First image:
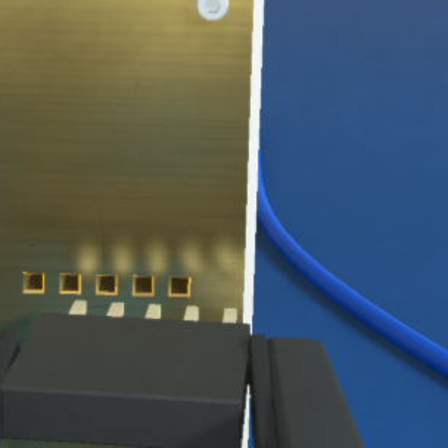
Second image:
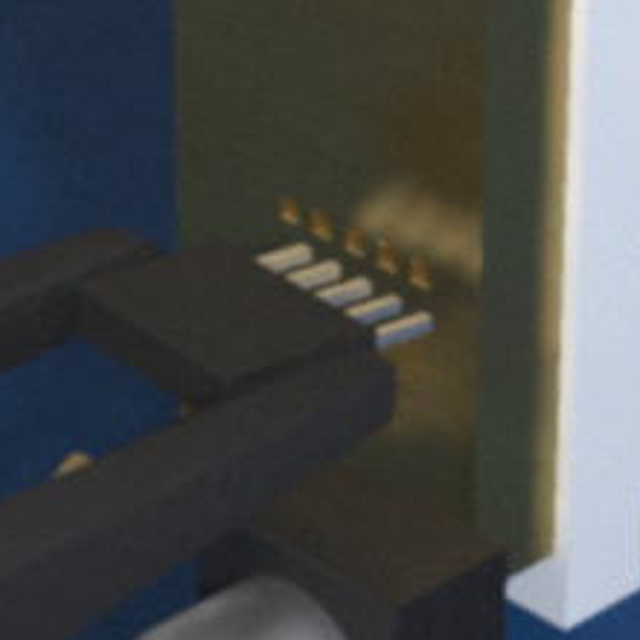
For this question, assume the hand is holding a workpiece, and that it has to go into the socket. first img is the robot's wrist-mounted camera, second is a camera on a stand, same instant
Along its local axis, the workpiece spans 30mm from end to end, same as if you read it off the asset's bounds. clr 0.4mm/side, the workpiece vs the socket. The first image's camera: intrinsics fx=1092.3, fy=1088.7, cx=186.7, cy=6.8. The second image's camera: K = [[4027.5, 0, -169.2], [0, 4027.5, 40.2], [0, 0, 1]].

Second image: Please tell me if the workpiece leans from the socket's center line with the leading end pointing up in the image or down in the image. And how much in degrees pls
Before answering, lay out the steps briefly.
Leading end at [366, 286]
20 mm back along its center line: [222, 333]
If it were straight, that would be at [232, 350]
The difference has a component of 19.7 px up in the image
At about 9.41 px/mm, that's 19.7 / 9.41 = 2.1 mm
Its tail end leans asin(2.1 / 20) = 6° that way, so its leading end points down in the image
Answer: Down, 6°
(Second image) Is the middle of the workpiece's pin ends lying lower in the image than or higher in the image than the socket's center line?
Lower
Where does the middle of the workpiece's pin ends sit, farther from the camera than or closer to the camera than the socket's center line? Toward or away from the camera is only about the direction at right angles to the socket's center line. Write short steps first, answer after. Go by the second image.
The second image: leading end at [366, 286], socket at [353, 240]
The first image: leading end at [155, 309], socket at [106, 284]
Let g be the gap along the axis, d the offset away from the second image's camera, and s the offset downward in the second image
s ≈ 5.1 mm
In the second image it looks 0.9 mm out along the axis: 0.78 g + 0.62 d = 0.9
In the first image it looks 7.1 mm across the axis (right is positive): -0.66 d + 0.75 s = 7.1
Solving: g = 5.1 mm, d = -5.0 mm
Answer: Closer
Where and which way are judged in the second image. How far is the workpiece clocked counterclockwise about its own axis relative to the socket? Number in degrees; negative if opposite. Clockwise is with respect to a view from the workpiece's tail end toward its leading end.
1
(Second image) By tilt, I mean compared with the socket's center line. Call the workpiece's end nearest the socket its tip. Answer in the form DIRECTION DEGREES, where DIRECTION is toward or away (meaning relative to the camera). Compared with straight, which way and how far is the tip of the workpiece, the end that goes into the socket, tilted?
toward 2
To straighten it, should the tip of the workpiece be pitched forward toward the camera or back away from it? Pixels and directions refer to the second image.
The tip should be pitched back away from the camera.
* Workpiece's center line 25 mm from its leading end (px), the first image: [126, 399]
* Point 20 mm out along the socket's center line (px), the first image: [92, 358]
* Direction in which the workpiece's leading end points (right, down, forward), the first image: [0.10, -0.13, 0.99]
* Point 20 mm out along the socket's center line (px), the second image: [222, 302]
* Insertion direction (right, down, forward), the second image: [0.78, -0.31, 0.54]
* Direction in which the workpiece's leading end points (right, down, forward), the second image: [0.84, -0.22, 0.50]
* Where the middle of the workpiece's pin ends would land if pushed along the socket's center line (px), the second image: [398, 270]
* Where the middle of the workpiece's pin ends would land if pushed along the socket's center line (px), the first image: [156, 292]
